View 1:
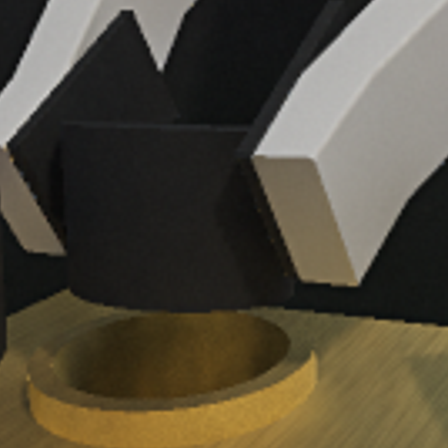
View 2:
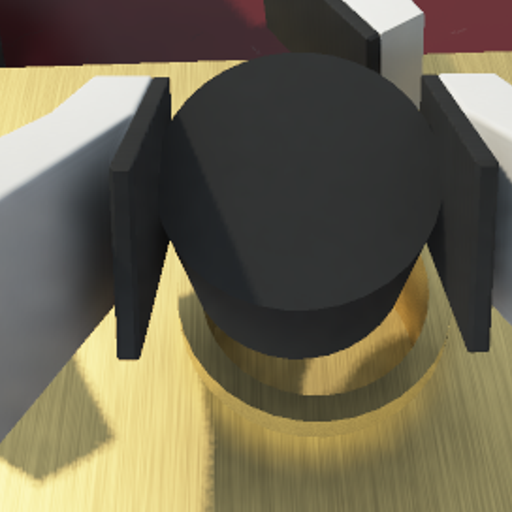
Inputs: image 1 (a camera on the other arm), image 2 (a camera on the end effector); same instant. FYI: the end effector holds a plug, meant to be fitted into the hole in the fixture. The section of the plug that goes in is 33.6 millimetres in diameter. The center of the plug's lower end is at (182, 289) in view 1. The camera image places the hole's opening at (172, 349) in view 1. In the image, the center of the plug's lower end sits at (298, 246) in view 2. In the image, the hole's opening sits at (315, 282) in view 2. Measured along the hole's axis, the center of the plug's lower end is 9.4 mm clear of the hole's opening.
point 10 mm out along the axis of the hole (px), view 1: (168, 282)
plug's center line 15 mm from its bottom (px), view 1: (186, 183)
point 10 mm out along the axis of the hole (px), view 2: (317, 245)
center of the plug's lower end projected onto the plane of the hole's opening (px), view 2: (297, 281)
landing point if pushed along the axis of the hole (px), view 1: (187, 352)
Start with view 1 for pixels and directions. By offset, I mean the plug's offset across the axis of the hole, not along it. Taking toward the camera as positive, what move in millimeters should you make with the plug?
-1.8 mm
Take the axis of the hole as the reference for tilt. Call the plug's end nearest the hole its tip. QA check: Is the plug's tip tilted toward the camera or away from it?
The tip is tilted 7° toward the camera.
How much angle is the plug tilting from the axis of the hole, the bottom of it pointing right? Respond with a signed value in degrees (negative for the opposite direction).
-6
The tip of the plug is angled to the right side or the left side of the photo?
It is angled to the left side.
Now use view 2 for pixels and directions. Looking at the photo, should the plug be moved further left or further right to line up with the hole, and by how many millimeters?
Further right, 2.7 mm
